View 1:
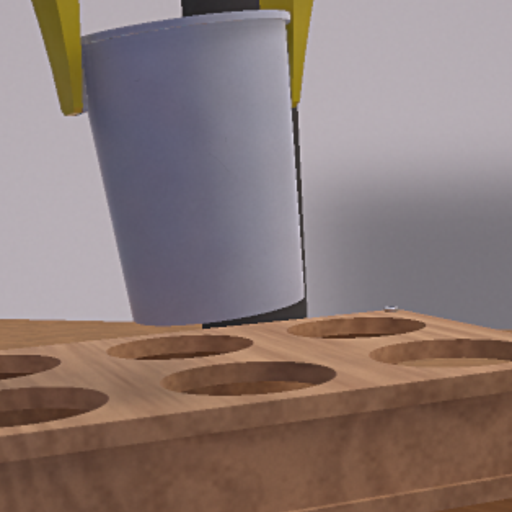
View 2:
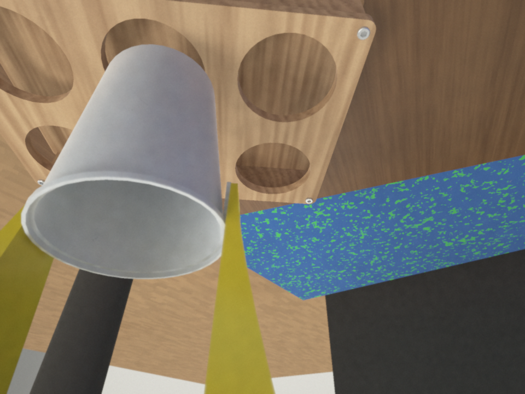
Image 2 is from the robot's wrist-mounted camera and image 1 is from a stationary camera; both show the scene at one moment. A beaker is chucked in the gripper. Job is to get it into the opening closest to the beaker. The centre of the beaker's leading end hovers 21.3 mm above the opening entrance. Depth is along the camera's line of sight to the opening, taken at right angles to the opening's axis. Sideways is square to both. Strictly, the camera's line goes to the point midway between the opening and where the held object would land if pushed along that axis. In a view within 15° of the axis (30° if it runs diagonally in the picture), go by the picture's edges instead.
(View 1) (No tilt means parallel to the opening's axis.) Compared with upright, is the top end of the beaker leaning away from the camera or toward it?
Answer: toward

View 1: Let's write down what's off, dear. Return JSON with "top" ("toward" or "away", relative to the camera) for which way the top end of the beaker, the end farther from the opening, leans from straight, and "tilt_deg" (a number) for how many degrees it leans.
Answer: {"top": "toward", "tilt_deg": 2}

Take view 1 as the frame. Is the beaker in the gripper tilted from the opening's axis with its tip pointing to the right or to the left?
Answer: right

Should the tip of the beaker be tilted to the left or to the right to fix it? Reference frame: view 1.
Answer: The tip should be tilted to the left.

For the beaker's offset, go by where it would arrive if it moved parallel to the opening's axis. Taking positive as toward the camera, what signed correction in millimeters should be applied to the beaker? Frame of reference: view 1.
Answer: -4 mm

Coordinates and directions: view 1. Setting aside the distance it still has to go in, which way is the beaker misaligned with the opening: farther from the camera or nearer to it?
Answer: Nearer
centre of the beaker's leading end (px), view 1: (218, 306)
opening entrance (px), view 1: (248, 377)
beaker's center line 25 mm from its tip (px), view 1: (206, 219)
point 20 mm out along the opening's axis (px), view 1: (244, 308)
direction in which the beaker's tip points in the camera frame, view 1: [0.14, 0.98, 0.16]
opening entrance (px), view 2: (154, 71)
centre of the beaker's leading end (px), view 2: (161, 96)
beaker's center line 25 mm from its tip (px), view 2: (154, 131)
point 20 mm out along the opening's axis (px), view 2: (145, 94)
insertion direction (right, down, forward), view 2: [0.02, -0.79, 0.61]
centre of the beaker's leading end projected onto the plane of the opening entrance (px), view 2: (170, 70)
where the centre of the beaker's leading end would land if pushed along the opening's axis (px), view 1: (223, 381)
